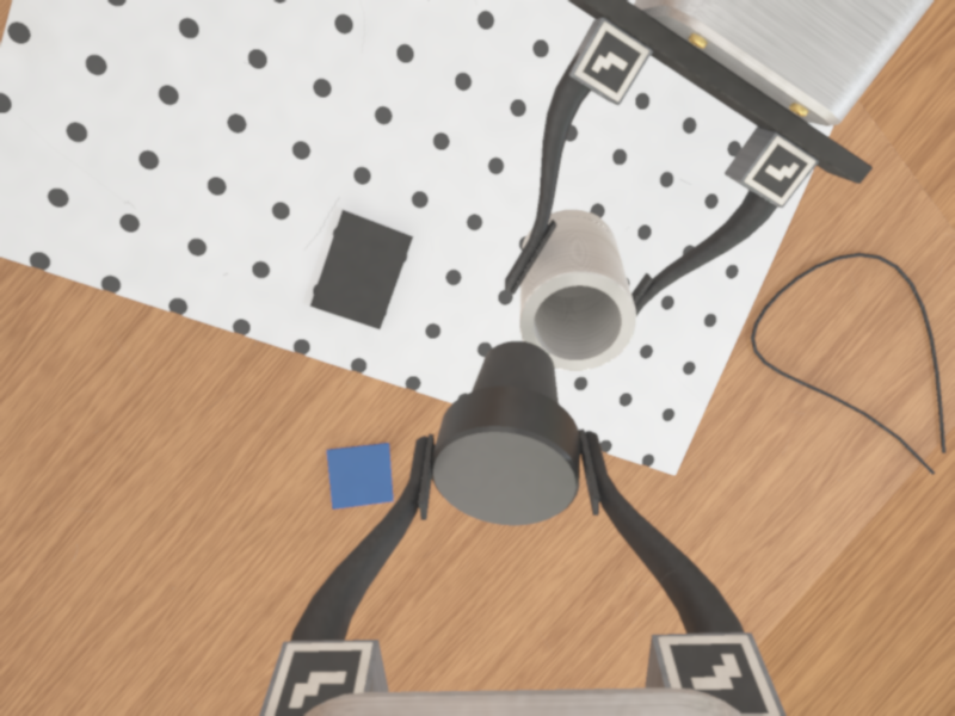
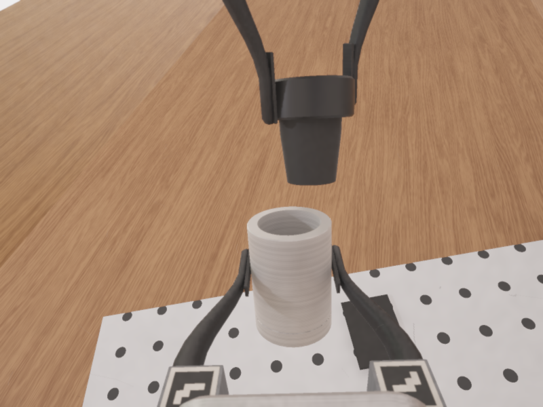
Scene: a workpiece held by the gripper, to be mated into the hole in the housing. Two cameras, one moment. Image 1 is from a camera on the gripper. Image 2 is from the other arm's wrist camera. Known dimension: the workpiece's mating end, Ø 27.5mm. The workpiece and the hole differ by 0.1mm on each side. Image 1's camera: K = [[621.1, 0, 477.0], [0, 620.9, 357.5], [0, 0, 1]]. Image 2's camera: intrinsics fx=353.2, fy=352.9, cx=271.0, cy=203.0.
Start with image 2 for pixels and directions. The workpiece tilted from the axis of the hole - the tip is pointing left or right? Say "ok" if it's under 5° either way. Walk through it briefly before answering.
Tip at (311,180)
30 mm back along its center line: (310,114)
If it were straight, that would be at (310,115)
The difference has a component of 0.4 px right
At about 2.28 px/mm, that's 0.4 / 2.28 = 0.2 mm
Its rear end leans asin(0.2 / 30) = 0° that way
Answer: ok
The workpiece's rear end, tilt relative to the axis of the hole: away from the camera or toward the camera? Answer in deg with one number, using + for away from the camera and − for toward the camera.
7
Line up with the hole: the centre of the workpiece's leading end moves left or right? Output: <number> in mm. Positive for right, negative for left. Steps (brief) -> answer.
Tip at (311,180), hole at (288,221)
Gap along the axis ≈ 12.8 mm
Pushed straight in, it lands at (311,206)
Its miss has a component of 23.4 px right
Scale that way ≈ 2.19 px/mm
Offset = 23.4 / 2.19 = 10.7 mm
Answer: -10.7
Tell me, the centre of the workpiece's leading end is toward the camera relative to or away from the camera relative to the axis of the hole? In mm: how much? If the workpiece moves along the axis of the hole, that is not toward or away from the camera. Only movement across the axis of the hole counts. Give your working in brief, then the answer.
Image 2: tip at (311,180), hole at (288,221)
Image 1: tip at (518,369), hole at (577,324)
Let g be the gap along the axis, d the offset away from image 2's camera, and s the offset to the right in image 2
s ≈ 10.7 mm
In image 2 it looks 18.5 mm out along the axis: 0.92 g + 0.4 d - 0.02 s = 18.5
In image 1 it looks -19.4 mm across the axis (right is positive): -0.66 d - 0.75 s = -19.4
Solving: g = 12.8 mm, d = 17.2 mm
Answer: Away, 17.2 mm
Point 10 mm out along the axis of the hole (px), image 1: (579,341)
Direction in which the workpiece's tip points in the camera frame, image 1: [0.14, -0.63, 0.76]
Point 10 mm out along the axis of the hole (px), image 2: (287,200)
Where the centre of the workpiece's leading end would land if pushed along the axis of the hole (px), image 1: (519,346)
